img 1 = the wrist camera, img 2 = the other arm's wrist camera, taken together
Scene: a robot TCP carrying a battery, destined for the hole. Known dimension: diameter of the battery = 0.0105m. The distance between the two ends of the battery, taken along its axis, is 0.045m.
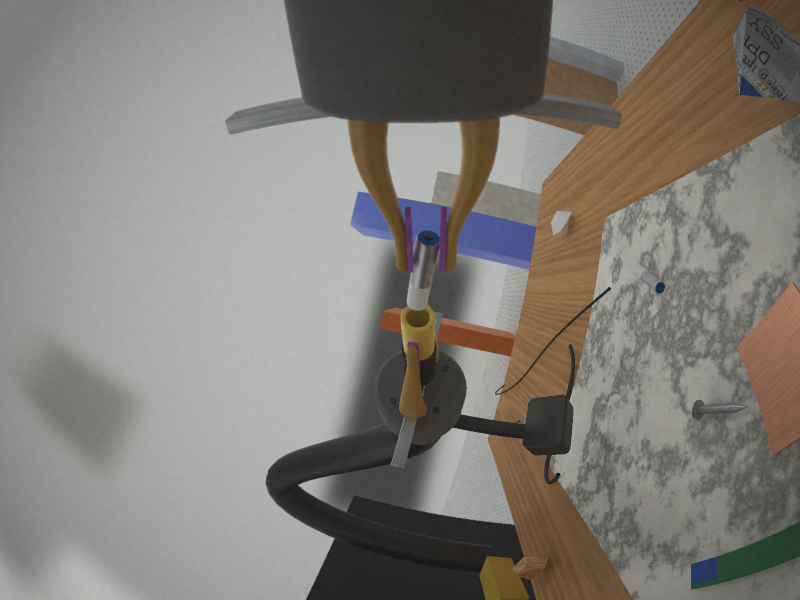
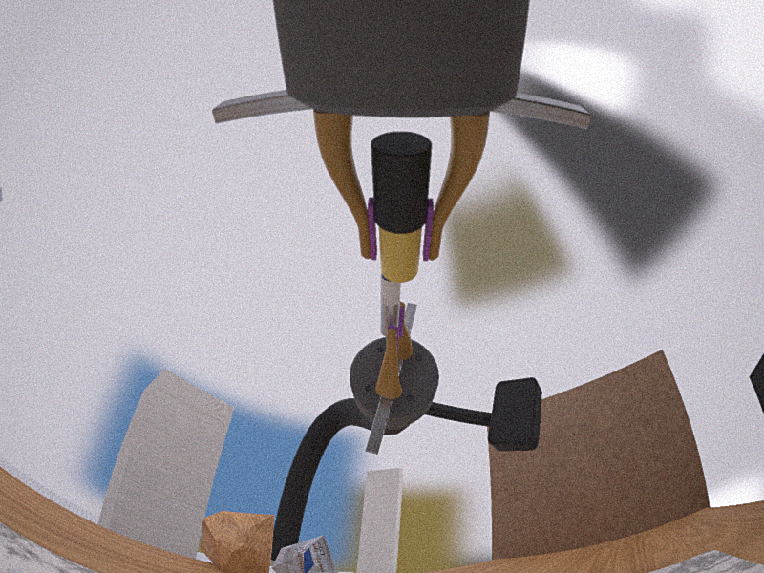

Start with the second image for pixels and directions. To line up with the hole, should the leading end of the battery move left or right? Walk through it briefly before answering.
Tip at [391, 274], hole at [399, 268]
Gap along the axis ≈ 6.0 mm
Pushed straight in, it lands at [390, 266]
Its miss has a component of 8.7 px left
Scale that way ≈ 2.09 px/mm
Offset = 8.7 / 2.09 = 4.2 mm
=> right
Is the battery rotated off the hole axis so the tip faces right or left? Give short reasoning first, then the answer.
Tip at [391, 274]
30 mm back along its center line: [389, 315]
If it were straight, that would be at [391, 309]
The difference has a component of 1.6 px left
At about 1.77 px/mm, that's 1.6 / 1.77 = 0.9 mm
Its tail end leans asin(0.9 / 30) = 2° that way, so its tip points right
=> right
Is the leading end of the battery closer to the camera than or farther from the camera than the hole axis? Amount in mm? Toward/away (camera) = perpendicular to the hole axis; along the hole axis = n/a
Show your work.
The second image: tip at [391, 274], hole at [399, 268]
The first image: tip at [416, 302], hole at [418, 316]
Let g be the gap along the axis, d the offset away from the second image's camera, and s the offset to the right in the second image
s ≈ -4.2 mm
In the second image it looks 3.0 mm out along the axis: 0.68 g - 0.74 d - 0.01 s = 3.0
In the first image it looks -0.3 mm across the axis (right is positive): -0.96 d - 0.27 s = -0.3
Solving: g = 6.0 mm, d = 1.5 mm
=> 1.5 mm farther
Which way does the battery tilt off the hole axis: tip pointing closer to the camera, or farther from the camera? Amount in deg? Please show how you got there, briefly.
Tip at [391, 274]
30 mm back along its center line: [389, 315]
If it were straight, that would be at [391, 309]
The difference has a component of 5.8 px closer to the camera
At about 1.45 px/mm, that's 5.8 / 1.45 = 4.0 mm
Its tail end leans asin(4.0 / 30) = 8° that way, so its tip points farther from the camera
=> 8 deg farther
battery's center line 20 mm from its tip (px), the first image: [421, 276]
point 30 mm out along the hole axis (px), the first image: [416, 277]
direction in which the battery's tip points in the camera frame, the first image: [-0.08, 0.60, 0.79]
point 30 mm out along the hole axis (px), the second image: [398, 305]
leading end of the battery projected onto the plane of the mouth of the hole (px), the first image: [417, 309]
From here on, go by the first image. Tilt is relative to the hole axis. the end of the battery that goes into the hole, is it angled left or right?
left
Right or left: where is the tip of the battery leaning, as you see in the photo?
left
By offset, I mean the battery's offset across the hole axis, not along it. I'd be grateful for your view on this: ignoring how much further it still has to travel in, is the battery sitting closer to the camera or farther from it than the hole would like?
farther
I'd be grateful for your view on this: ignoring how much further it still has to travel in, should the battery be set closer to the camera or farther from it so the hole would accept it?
closer
